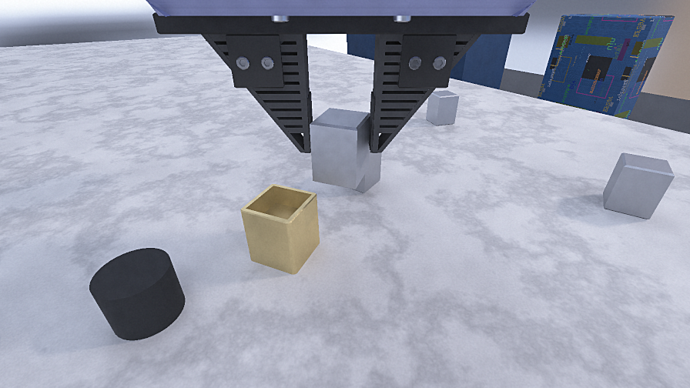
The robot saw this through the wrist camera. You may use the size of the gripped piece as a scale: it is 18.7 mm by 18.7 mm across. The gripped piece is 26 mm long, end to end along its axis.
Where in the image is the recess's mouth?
(279, 201)
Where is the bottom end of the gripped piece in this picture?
(341, 175)
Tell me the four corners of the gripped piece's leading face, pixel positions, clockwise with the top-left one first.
(330, 163), (366, 169), (354, 189), (315, 181)
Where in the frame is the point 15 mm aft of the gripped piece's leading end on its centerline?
(341, 143)
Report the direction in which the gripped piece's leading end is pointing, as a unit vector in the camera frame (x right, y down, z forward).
[0.00, 0.85, 0.53]
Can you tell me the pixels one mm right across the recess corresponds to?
2.4
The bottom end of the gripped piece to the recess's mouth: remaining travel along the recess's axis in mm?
6 mm
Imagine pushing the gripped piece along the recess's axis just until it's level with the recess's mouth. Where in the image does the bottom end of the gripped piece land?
(341, 188)
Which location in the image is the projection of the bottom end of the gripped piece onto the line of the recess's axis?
(278, 188)
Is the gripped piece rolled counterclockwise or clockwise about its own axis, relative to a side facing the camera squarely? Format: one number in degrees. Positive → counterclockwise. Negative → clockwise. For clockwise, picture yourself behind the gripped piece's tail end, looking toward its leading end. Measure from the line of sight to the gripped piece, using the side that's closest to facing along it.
-20
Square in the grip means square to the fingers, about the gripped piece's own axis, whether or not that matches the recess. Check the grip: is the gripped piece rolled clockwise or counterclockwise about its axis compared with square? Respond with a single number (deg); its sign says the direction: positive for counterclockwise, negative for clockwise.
-20
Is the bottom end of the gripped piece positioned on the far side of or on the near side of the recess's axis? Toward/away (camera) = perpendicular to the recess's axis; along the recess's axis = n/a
far side
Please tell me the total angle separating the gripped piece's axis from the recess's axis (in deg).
2
